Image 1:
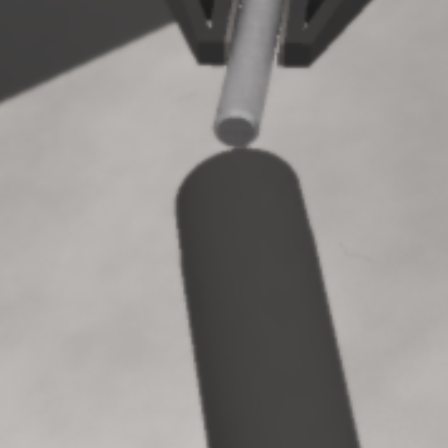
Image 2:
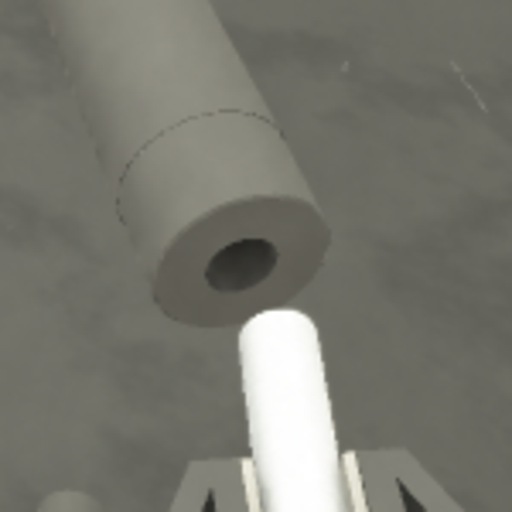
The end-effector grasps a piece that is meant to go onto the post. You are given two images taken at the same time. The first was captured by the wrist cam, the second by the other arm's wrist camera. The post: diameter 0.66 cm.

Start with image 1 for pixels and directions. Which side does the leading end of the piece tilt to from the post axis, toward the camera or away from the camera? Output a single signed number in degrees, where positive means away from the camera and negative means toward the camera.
7
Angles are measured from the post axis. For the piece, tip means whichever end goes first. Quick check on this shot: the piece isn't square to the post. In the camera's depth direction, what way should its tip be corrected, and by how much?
Toward the camera, 7°
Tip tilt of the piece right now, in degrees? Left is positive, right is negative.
+13°
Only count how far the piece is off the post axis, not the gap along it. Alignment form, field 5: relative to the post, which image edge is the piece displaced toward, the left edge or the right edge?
Right edge
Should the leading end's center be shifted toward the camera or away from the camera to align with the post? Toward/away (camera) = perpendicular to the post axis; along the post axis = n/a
toward
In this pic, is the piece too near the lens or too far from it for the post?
Too far
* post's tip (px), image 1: (235,132)
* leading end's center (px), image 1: (237,201)
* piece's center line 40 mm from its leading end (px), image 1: (275,409)
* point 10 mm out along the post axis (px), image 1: (225,178)
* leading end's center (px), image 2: (241,265)
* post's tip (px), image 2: (276,332)
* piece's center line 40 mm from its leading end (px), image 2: (123,10)
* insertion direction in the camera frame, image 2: [-0.04, 0.74, -0.67]
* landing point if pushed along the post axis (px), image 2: (253,353)
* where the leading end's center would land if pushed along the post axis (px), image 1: (248,146)
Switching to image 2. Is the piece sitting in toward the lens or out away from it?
out
